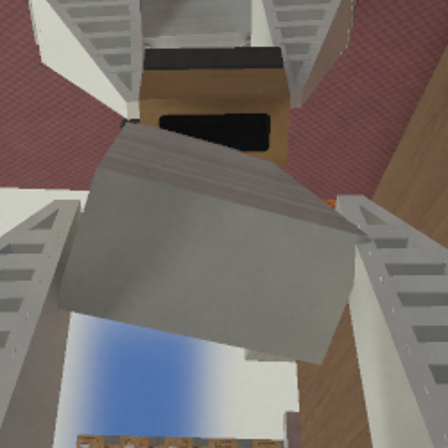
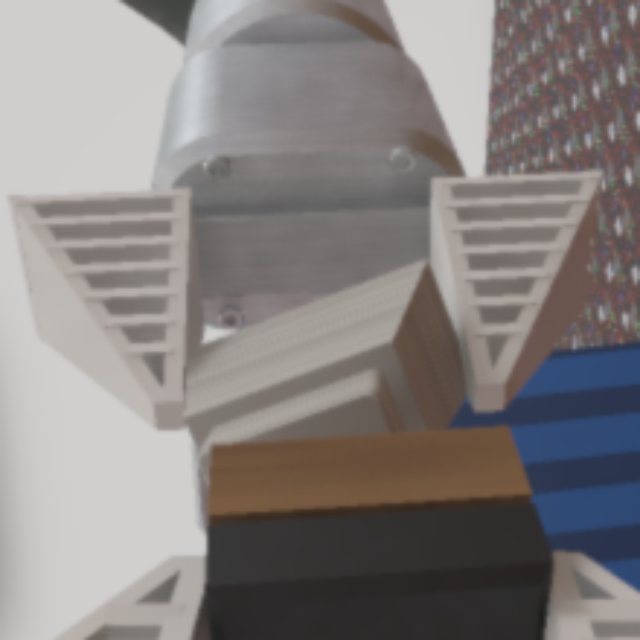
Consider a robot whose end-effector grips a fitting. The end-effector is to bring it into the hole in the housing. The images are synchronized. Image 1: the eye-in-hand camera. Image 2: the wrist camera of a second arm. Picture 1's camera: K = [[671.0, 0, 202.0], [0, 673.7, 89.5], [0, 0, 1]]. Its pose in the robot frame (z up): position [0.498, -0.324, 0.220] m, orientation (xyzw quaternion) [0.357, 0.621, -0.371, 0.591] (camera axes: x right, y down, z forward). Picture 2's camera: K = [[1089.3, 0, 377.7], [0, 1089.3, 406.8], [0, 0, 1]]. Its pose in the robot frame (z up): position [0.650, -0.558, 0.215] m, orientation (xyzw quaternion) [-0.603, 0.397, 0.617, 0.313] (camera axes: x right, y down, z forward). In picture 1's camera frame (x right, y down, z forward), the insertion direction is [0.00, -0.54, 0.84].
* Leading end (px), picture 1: (182, 158)
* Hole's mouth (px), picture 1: (214, 133)
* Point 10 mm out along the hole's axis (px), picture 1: (215, 161)
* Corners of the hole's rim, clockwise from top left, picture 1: (158, 114), (271, 113), (269, 151), (160, 153)
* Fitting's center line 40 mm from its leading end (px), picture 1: (209, 247)
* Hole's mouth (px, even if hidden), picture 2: (362, 501)
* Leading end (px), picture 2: (299, 461)
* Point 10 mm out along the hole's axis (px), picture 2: (355, 450)
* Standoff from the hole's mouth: 9.5 mm
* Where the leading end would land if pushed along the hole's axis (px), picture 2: (302, 510)
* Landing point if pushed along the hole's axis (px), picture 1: (183, 131)
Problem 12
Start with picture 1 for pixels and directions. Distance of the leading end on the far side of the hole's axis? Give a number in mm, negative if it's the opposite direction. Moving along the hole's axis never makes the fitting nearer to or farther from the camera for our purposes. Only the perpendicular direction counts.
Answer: -0.6
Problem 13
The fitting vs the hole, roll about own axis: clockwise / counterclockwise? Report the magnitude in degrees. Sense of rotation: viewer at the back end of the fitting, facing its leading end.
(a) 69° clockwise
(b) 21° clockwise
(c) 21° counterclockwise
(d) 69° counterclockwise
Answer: b
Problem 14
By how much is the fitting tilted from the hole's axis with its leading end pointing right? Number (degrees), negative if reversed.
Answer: -7
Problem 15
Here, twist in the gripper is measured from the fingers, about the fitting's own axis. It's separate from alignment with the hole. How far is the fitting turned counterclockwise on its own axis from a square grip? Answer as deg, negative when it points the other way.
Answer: -19
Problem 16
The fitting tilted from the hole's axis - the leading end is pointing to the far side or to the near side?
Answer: Far side
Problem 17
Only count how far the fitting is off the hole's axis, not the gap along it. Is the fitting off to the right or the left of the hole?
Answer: It's off to the left.
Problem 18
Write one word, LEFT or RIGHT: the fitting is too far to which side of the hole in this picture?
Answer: LEFT
